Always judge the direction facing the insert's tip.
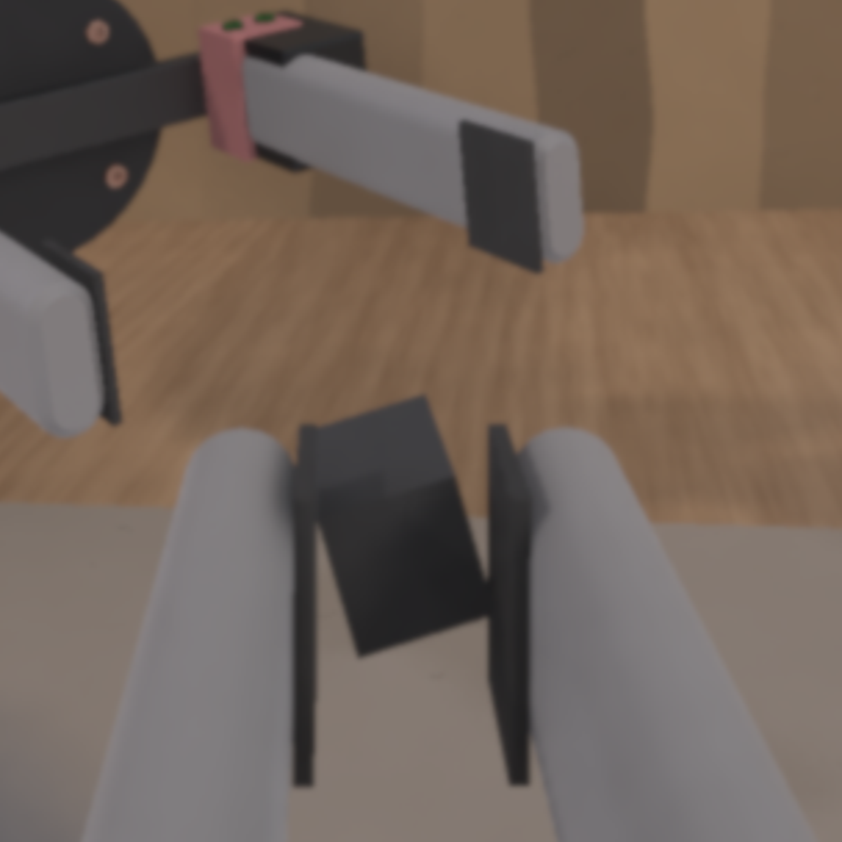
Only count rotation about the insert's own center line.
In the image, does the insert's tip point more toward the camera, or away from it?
Away

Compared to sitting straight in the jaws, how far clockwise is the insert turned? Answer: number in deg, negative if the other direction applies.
17
